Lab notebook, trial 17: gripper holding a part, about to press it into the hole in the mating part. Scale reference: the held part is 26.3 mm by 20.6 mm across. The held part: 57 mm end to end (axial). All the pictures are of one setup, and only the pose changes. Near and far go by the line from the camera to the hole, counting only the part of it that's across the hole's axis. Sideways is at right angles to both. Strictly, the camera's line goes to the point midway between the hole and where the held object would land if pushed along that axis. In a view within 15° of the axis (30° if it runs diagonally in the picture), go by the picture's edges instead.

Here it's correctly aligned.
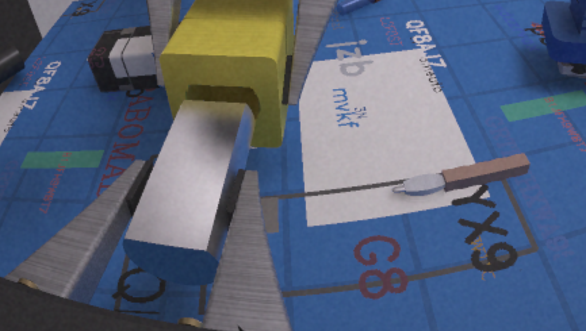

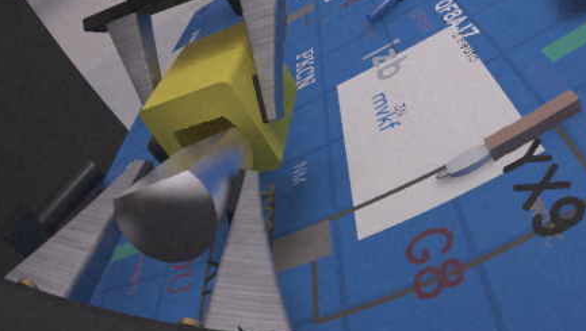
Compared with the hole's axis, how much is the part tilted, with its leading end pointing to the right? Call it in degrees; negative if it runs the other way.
8
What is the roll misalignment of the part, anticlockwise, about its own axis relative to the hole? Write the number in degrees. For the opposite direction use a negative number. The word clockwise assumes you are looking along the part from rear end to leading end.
1
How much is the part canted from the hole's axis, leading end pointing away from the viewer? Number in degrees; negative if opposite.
27
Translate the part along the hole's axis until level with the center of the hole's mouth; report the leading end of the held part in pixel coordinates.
(221, 144)

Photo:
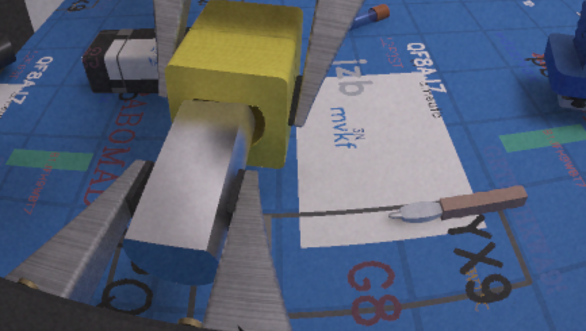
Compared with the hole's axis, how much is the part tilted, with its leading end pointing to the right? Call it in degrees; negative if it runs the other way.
-1
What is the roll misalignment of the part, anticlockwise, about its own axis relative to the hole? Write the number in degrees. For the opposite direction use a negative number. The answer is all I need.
4
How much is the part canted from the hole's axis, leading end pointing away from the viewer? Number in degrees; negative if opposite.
-1
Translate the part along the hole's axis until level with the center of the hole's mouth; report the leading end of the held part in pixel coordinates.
(217, 117)

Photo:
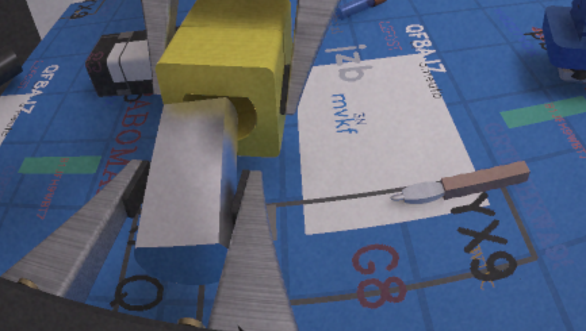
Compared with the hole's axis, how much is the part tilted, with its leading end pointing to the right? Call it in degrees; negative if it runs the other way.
-9
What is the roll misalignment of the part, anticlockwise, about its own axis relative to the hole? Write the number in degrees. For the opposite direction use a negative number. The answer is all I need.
5
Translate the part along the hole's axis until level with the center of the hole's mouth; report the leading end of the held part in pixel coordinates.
(203, 108)

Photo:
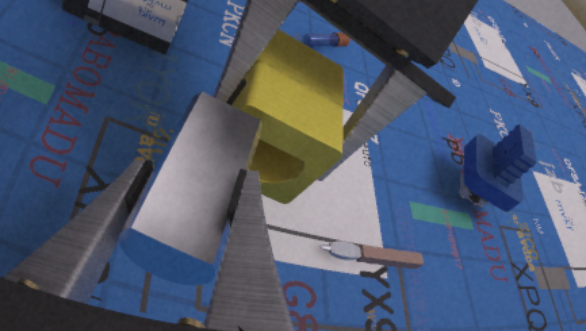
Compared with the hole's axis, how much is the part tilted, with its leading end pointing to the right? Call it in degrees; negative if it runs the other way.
4
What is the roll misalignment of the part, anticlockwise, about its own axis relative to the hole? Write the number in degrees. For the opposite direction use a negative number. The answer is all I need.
8
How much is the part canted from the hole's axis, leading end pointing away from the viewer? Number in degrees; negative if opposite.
2
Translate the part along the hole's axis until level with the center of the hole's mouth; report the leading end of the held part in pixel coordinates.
(225, 114)

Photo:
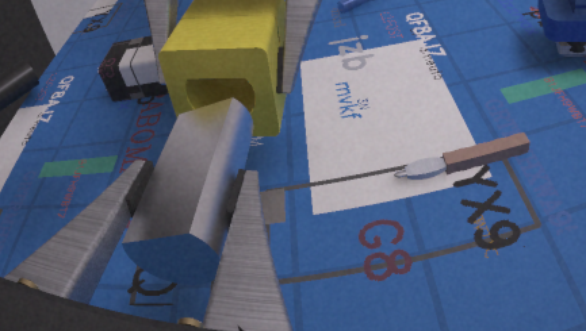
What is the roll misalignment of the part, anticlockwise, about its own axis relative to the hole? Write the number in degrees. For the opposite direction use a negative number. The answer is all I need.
18
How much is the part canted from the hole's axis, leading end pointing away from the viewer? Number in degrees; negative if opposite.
3
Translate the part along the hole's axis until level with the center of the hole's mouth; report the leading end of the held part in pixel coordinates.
(225, 93)

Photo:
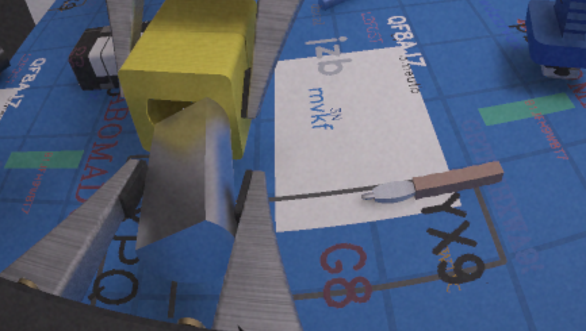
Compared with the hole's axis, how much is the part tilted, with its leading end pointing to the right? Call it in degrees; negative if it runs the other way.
-9
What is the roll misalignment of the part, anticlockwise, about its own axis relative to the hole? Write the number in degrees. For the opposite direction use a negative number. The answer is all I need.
25
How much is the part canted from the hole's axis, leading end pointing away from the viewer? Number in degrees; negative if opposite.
15
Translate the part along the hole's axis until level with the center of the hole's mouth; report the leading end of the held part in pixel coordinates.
(195, 118)
